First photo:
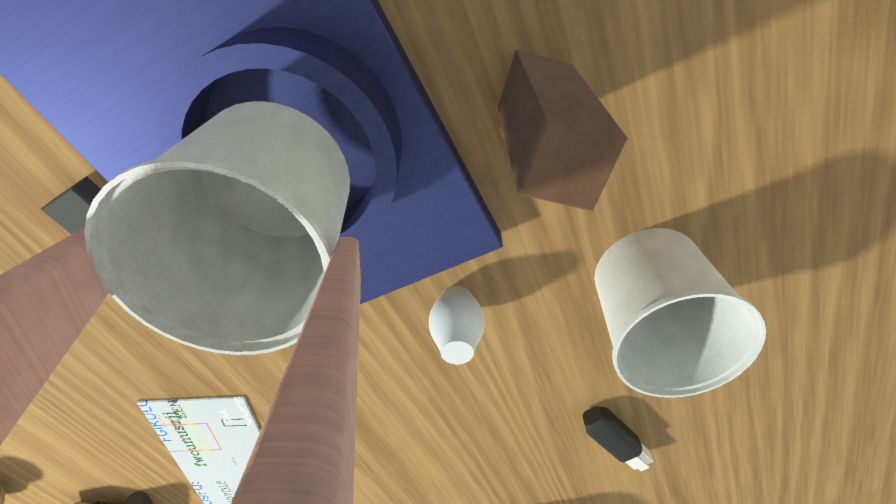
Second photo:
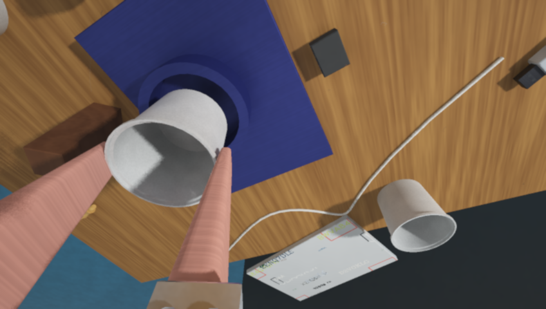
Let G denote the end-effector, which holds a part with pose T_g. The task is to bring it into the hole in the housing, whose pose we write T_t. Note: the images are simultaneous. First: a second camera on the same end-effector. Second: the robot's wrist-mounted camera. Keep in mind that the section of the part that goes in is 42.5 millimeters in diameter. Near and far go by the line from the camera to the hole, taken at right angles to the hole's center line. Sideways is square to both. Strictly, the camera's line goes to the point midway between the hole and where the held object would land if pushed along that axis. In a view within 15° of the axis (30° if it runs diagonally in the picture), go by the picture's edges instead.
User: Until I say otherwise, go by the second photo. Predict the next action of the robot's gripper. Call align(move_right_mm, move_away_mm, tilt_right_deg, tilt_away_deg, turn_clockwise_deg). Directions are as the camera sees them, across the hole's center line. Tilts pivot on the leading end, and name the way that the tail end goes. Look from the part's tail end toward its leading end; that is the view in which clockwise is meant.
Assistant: align(0.0, 0.0, 0, 0, 0)
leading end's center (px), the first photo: (274, 175)
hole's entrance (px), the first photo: (280, 166)
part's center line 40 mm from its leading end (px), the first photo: (222, 258)
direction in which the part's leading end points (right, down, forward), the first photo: [0.00, -0.58, 0.82]
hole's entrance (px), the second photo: (194, 118)
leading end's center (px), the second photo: (192, 123)
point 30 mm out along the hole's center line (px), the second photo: (179, 144)
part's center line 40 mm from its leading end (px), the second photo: (167, 162)
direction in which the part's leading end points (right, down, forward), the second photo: [0.00, -0.58, 0.82]
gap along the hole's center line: 6.1 mm
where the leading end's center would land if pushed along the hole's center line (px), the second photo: (194, 118)
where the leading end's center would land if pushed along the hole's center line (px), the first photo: (280, 166)
